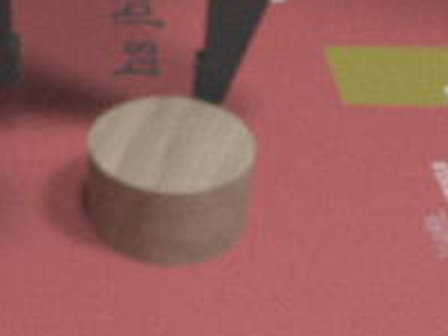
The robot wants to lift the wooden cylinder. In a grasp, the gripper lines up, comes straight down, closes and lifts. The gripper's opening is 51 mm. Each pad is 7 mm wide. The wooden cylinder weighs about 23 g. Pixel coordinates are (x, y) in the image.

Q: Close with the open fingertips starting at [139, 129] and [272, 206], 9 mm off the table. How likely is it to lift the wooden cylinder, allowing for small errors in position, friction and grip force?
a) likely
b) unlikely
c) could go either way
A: c
